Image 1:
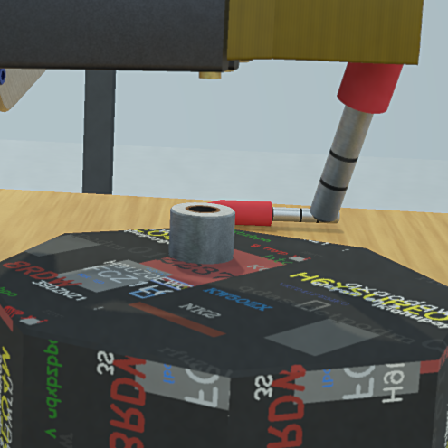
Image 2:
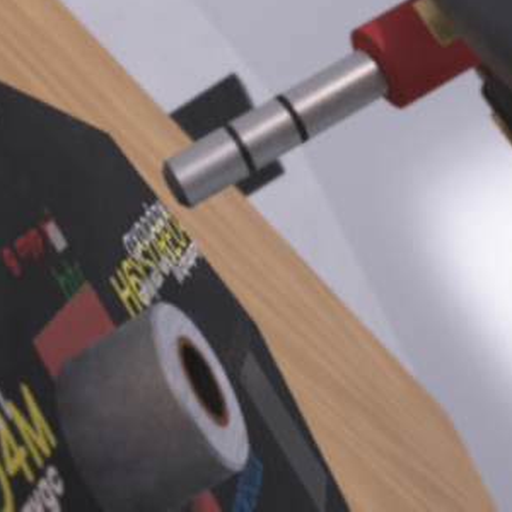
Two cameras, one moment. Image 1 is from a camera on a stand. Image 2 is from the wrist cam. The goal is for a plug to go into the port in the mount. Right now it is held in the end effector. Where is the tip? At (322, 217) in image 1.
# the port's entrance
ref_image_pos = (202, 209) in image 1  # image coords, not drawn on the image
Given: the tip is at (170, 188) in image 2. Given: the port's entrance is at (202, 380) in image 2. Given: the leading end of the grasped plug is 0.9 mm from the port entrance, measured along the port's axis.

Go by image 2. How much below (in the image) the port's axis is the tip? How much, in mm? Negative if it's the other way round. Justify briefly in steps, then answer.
Tip at (170, 188), port at (202, 380)
Gap along the axis ≈ 0.9 mm
Pushed straight in, it lands at (164, 192)
Its miss has a component of 177.2 px toward the top of the picture
Scale that way ≈ 10.15 px/mm
Offset = 177.2 / 10.15 = 17.5 mm
Answer: -17.5

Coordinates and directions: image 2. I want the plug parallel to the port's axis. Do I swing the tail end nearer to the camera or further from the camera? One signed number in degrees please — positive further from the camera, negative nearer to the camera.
-20

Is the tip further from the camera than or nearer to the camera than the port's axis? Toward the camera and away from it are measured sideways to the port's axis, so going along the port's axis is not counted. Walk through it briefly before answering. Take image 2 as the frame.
Image 2: tip at (170, 188), port at (202, 380)
Image 1: tip at (322, 217), port at (202, 209)
Let g be the gap along the axis, d the offset away from image 2's camera, and s the offset downward in image 2
s ≈ -17.5 mm
In image 2 it looks 7.1 mm out along the axis: 0.95 g + 0.31 d + 0.03 s = 7.1
In image 1 it looks 27.2 mm across the axis (right is positive): 0.63 d - 0.78 s = 27.2
Solving: g = 1.0 mm, d = 21.5 mm
Answer: Further
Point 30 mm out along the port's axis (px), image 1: (208, 85)
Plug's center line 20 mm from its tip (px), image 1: (348, 141)
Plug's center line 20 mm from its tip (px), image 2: (310, 107)
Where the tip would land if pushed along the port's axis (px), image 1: (321, 221)
